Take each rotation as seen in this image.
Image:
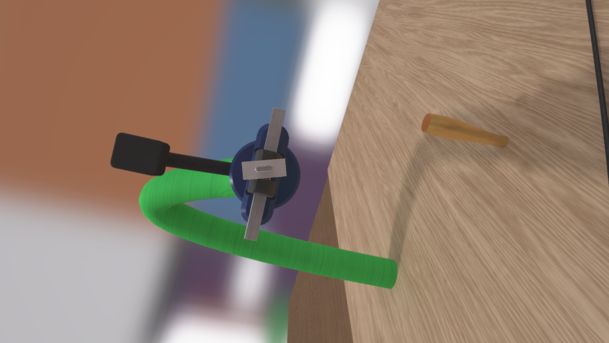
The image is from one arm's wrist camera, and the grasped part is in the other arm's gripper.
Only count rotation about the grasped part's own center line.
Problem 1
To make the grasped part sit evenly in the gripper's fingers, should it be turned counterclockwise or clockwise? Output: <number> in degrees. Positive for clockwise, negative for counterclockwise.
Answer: 17

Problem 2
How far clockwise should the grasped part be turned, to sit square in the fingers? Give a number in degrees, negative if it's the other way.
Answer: 17
